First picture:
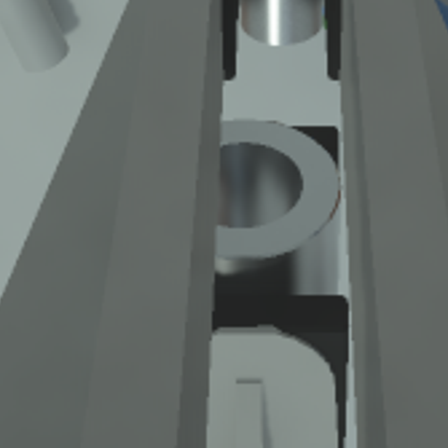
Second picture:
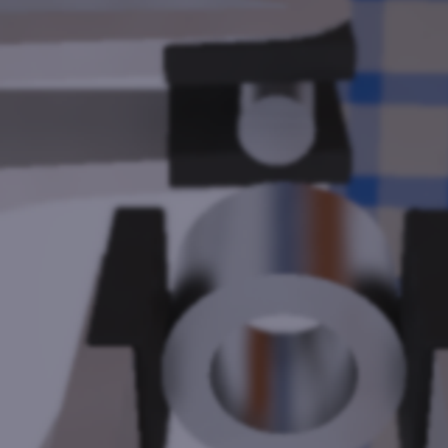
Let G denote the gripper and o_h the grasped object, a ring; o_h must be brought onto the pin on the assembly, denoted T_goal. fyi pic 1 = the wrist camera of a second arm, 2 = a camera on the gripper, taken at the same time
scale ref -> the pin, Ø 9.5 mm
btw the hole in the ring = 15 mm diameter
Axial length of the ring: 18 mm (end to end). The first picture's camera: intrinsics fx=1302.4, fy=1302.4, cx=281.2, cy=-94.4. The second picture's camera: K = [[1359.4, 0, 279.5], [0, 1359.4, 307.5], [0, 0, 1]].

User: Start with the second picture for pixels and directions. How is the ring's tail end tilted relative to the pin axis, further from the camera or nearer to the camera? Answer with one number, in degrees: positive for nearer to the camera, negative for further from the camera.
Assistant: 0
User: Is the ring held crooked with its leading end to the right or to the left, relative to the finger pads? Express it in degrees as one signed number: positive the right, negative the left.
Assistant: 0
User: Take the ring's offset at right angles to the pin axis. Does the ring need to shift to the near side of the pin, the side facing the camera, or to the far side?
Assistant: near
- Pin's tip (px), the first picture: (281, 19)
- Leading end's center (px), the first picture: (242, 183)
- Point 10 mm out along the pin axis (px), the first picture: (281, 88)
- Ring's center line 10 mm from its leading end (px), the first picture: (244, 241)
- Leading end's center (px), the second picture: (284, 277)
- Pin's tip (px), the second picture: (276, 130)
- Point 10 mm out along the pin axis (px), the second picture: (275, 169)
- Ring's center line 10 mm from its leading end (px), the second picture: (284, 329)
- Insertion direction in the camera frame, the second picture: [0.01, -0.56, 0.83]
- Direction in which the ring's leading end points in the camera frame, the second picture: [0.01, -0.56, 0.83]
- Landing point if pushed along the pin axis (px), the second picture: (285, 165)
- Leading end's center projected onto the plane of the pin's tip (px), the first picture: (239, 13)
